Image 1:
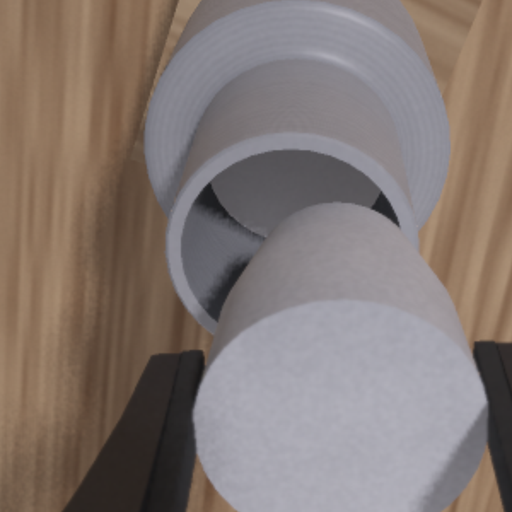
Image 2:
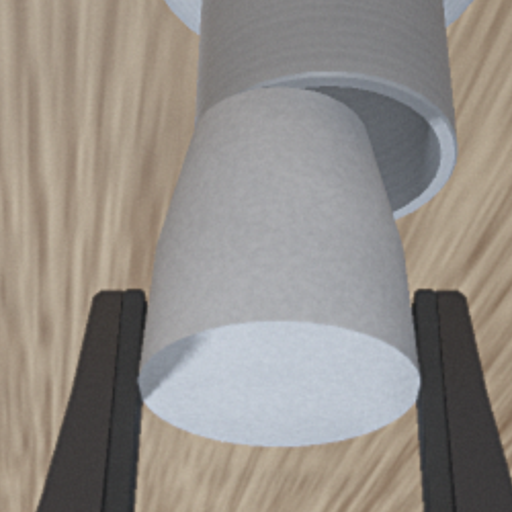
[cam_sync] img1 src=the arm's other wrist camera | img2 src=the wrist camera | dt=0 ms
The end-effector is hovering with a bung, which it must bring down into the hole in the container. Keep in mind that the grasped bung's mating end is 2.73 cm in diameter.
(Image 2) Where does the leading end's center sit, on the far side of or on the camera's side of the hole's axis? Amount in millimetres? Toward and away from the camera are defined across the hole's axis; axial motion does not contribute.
3.6 mm to the camera's side

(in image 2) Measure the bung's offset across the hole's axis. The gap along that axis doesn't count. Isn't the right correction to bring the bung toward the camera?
No

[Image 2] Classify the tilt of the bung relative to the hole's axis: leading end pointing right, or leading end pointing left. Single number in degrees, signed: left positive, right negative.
0

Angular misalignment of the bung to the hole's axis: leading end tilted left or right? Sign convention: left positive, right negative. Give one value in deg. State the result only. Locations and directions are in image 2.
0

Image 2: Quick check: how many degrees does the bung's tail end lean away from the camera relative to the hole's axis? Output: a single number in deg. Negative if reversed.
0
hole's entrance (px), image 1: [292, 253]
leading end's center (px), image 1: [336, 277]
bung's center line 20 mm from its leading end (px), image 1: [339, 363]
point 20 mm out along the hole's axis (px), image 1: [287, 336]
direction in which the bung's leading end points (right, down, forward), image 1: [-0.01, -0.40, 0.92]
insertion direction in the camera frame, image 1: [-0.01, -0.40, 0.92]
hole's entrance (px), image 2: [325, 162]
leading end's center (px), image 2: [280, 145]
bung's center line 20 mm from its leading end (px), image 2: [279, 291]
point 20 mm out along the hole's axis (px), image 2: [328, 306]
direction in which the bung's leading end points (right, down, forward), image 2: [0.00, -0.84, 0.54]
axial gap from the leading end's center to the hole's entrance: 0.1 mm
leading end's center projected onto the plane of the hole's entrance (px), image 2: [280, 144]
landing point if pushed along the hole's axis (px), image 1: [336, 277]
